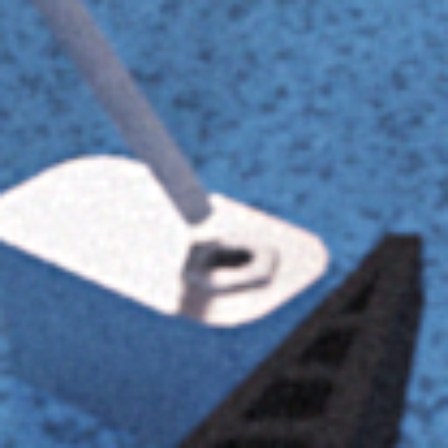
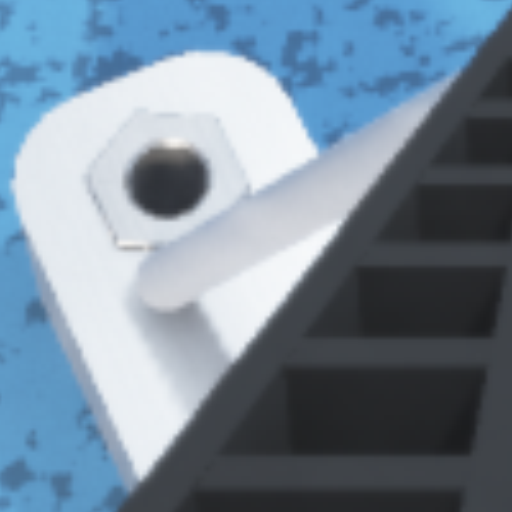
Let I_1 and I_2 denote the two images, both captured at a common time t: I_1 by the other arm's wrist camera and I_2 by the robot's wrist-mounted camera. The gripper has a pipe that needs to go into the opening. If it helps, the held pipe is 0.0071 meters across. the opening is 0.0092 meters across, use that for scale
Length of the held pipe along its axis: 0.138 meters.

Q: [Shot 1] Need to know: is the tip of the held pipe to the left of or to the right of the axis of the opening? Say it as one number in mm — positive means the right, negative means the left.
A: -4.8

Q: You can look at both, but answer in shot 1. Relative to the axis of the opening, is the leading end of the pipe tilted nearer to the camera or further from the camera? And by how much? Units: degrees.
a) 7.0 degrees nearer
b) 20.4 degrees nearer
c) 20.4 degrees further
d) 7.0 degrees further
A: d

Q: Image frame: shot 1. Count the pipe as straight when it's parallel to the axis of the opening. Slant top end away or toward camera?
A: away

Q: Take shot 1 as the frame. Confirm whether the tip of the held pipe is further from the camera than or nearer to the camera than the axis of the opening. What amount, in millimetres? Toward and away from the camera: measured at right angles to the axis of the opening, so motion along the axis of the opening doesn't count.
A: 12.2 mm further

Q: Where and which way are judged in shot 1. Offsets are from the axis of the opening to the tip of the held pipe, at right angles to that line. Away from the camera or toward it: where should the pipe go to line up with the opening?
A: Toward it
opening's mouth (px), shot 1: [228, 257]
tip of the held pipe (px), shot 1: [200, 216]
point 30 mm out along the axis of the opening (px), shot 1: [221, 113]
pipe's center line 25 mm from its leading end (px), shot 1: [135, 121]
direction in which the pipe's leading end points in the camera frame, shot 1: [0.32, 0.69, 0.65]
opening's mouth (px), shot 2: [168, 178]
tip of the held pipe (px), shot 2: [164, 280]
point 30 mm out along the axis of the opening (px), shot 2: [162, 81]
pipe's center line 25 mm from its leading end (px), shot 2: [261, 225]
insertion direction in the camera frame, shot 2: [-0.19, 0.45, 0.87]
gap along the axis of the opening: 1.7 mm
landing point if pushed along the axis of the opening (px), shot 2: [165, 284]
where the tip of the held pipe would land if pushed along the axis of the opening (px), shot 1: [200, 224]

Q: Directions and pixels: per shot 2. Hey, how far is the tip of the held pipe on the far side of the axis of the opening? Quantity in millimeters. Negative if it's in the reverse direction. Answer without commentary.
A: -13.1
